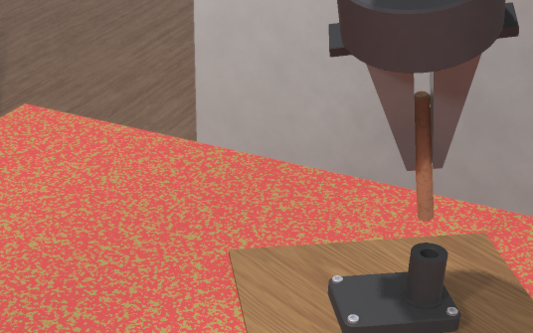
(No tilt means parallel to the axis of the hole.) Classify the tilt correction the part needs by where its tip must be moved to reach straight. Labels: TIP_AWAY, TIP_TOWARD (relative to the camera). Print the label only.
TIP_TOWARD
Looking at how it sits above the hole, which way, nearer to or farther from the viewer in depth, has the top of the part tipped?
Toward the viewer
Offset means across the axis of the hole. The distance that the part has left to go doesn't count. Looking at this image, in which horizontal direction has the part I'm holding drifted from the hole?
To the left.
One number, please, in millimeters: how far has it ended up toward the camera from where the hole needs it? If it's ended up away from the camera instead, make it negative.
-35.3 mm
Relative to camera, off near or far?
Far
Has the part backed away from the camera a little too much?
Yes
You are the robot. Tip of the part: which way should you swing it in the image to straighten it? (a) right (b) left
b
